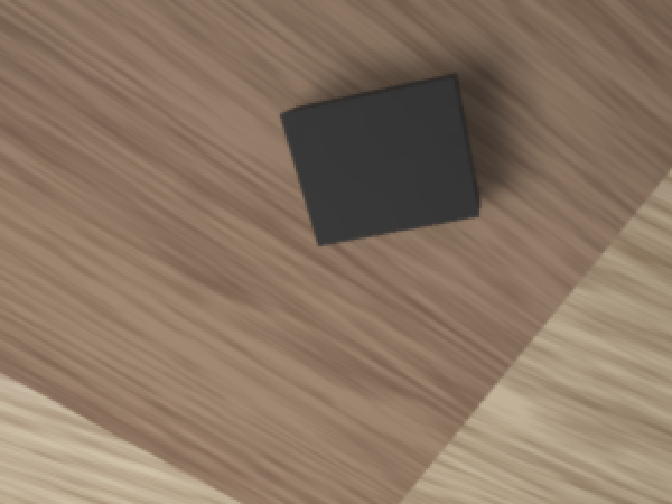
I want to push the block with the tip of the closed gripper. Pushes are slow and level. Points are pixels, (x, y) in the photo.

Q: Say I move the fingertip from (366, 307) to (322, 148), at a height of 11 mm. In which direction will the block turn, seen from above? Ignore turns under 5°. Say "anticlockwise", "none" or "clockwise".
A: clockwise
